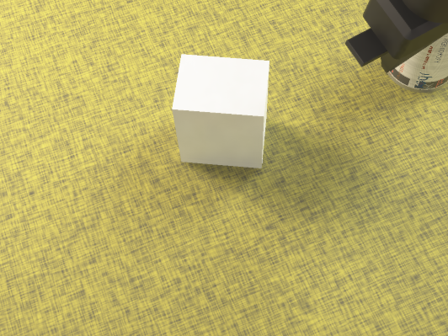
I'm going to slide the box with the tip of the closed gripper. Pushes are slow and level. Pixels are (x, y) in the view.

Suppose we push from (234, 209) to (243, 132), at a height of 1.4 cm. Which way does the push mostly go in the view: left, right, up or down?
up

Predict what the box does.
It slides, and turns counterclockwise by about 40° (seen from above).
